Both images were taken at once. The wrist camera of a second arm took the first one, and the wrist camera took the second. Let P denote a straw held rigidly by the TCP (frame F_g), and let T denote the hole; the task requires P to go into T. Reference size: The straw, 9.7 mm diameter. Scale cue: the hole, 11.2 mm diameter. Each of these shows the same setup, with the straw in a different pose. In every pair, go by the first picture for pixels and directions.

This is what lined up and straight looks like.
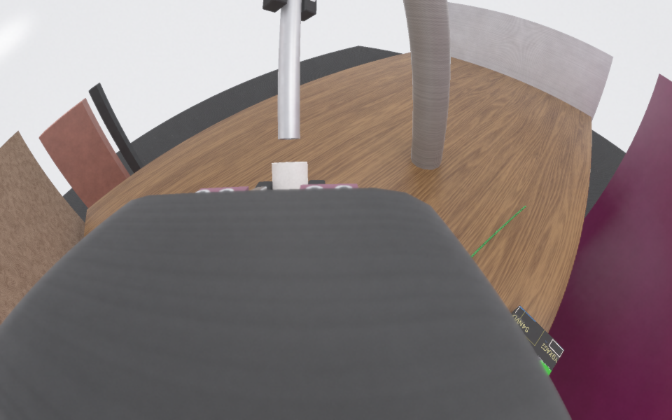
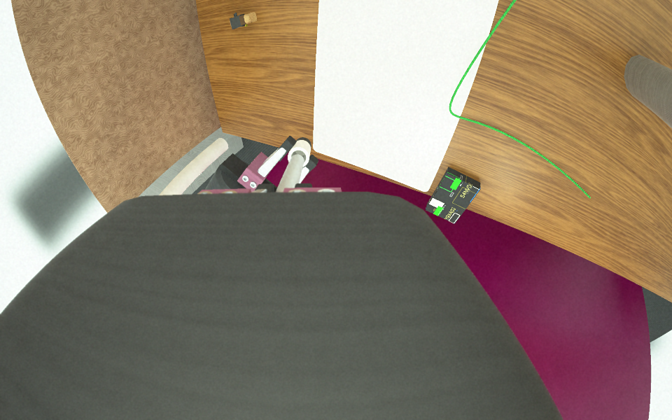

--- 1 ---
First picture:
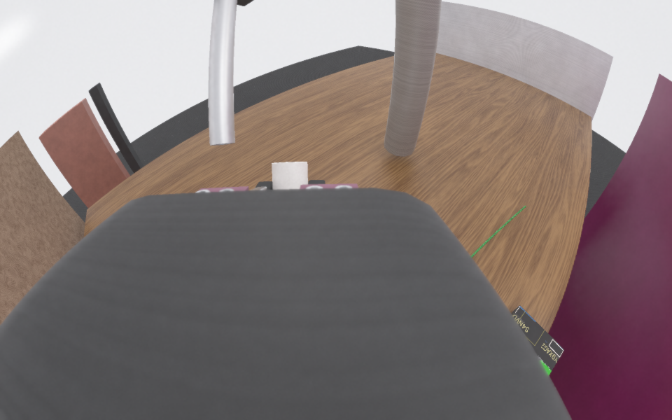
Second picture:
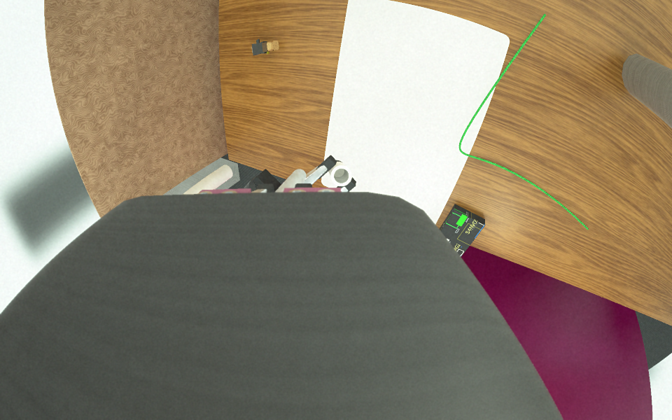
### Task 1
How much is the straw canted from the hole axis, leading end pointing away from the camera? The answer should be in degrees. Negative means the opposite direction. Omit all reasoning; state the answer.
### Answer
+0.9
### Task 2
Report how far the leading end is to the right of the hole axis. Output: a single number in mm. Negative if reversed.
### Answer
-27

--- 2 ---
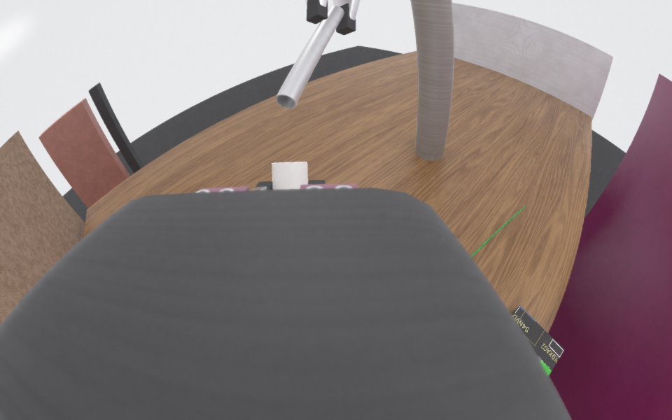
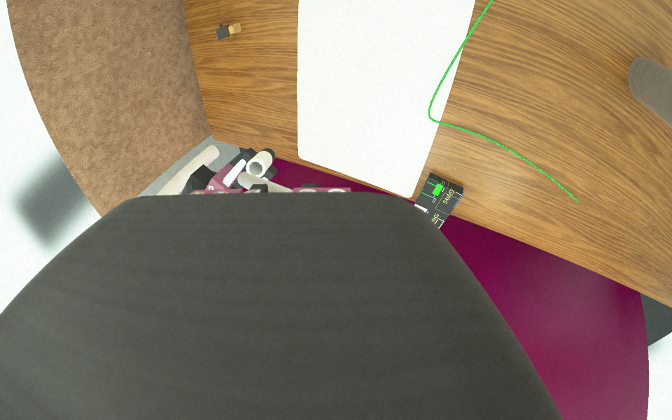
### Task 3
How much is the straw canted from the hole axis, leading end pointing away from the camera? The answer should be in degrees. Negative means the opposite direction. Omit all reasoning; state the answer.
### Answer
-24.6
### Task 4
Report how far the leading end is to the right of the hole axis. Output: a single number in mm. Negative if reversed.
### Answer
-1

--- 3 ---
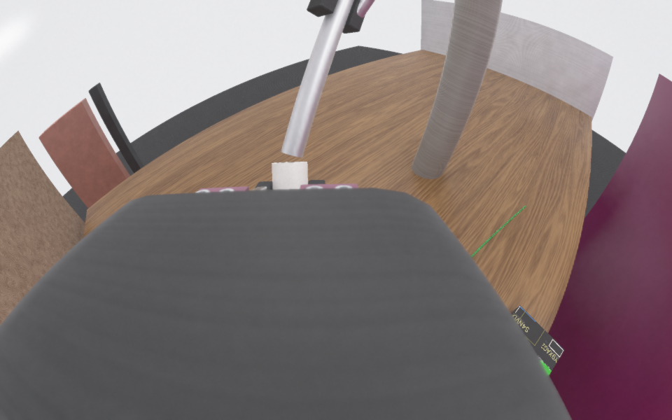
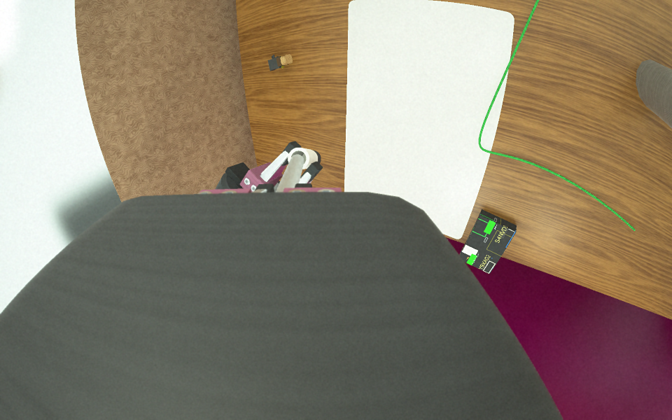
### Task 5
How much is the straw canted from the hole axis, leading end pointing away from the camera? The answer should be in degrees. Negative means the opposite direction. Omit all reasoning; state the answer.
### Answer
+6.1
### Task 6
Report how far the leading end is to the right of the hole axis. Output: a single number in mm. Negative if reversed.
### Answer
+1
